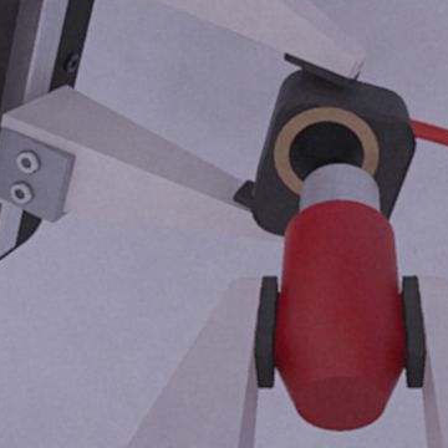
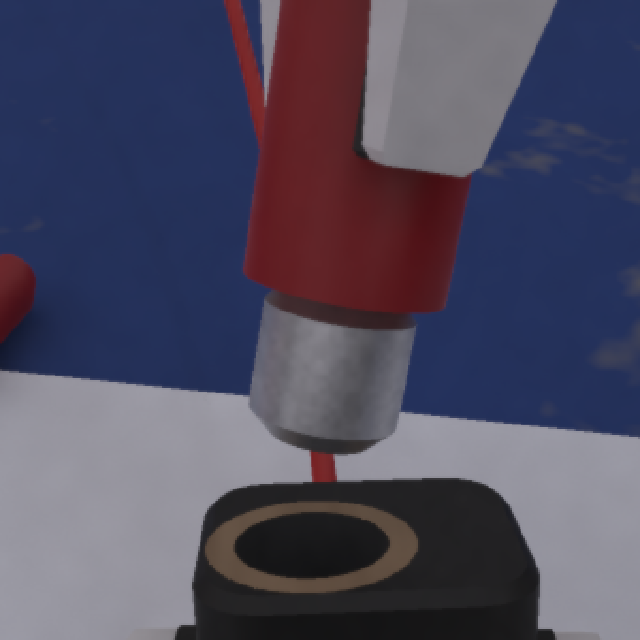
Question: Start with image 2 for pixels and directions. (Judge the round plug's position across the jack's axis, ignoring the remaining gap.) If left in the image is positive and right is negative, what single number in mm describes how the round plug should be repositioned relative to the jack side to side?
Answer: +1 mm
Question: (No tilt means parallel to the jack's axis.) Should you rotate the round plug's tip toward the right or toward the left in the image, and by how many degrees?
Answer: Toward the right, 11°
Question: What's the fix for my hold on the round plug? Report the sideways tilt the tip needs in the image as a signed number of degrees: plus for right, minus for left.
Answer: 11°
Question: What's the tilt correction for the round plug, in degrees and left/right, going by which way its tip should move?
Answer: 11° right
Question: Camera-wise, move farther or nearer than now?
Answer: Nearer
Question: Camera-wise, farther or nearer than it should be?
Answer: Farther
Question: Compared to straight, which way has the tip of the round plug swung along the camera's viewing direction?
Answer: Toward the camera
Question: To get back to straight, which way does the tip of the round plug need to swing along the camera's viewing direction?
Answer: Away from the camera
